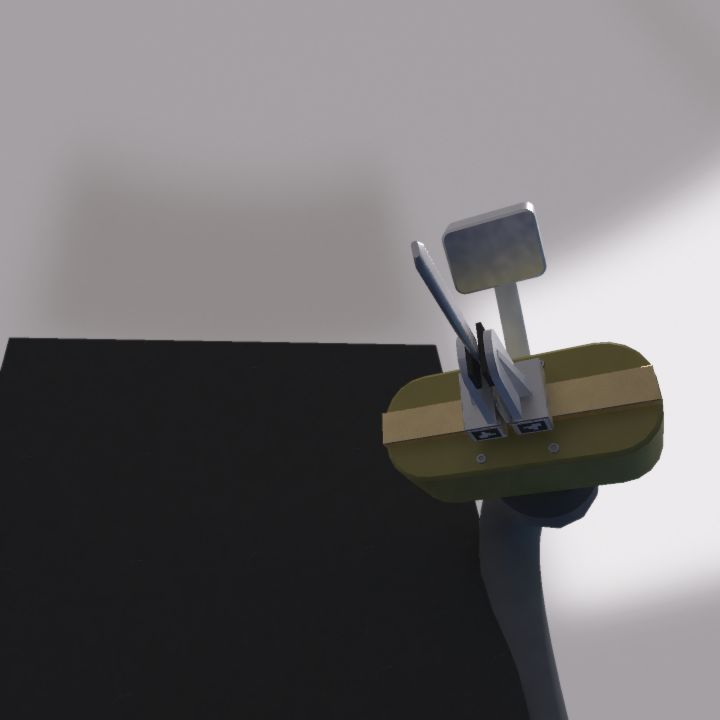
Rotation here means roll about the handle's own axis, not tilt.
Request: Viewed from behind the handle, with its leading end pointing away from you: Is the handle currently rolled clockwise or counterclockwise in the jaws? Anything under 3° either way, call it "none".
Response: clockwise
